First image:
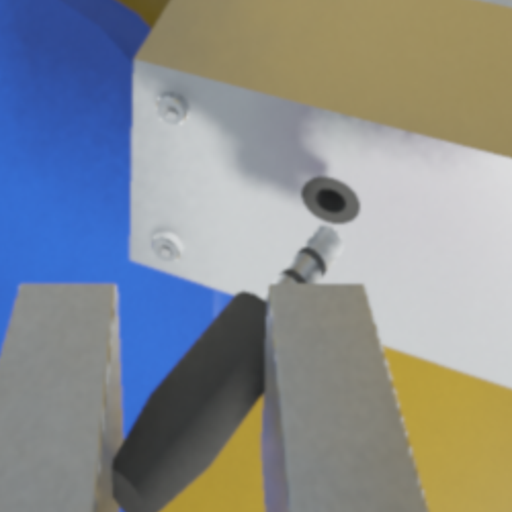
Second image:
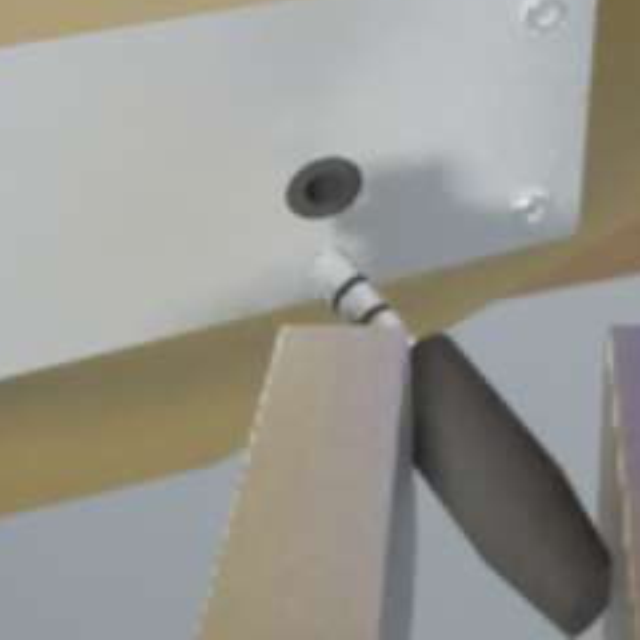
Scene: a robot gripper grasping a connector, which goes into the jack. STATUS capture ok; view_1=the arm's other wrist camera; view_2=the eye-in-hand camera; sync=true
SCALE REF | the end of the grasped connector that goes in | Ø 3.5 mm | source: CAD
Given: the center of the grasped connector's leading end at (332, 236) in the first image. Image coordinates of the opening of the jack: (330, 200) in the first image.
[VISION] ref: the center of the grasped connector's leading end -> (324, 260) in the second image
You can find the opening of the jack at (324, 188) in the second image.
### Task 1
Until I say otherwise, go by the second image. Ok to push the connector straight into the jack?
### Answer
Not yet. Tilt the connector's rear end 20.2° left and 2.4° closer to the camera, pivoting on its tip. Move the connector 1.5 mm right and 1.4 mm closer to the camera. Then guide it straight in.
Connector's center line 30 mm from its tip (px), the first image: (158, 456)
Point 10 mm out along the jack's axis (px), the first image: (314, 268)
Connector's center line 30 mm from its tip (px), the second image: (551, 548)
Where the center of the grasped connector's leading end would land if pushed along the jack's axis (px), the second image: (311, 205)
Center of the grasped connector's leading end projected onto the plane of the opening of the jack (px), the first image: (342, 193)
